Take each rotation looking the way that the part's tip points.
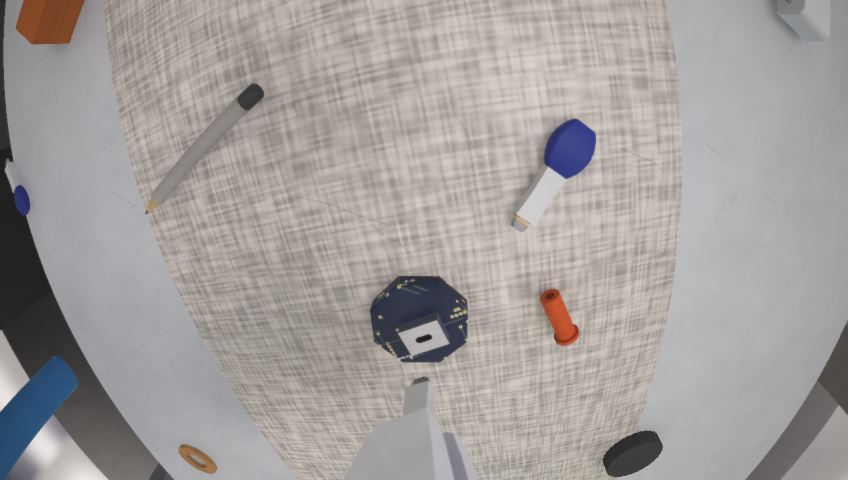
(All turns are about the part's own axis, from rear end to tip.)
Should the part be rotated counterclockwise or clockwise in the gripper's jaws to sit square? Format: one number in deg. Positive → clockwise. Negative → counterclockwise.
-9
